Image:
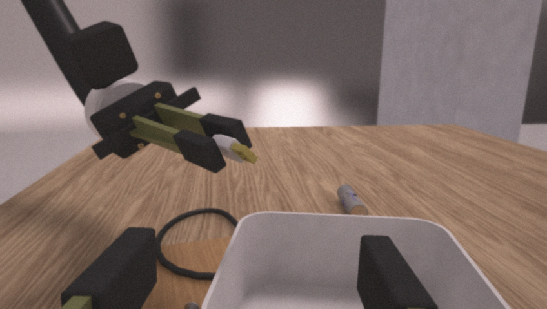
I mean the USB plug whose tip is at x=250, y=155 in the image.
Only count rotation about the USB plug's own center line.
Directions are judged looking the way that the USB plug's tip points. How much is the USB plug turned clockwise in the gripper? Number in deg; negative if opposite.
20
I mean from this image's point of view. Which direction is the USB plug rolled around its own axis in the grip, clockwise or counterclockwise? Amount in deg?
20° counterclockwise
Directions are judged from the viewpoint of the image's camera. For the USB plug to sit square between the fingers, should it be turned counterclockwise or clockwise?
Clockwise
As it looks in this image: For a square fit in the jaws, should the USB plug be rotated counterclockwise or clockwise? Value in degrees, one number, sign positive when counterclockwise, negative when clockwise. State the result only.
-20
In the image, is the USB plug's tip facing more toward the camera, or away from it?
Toward
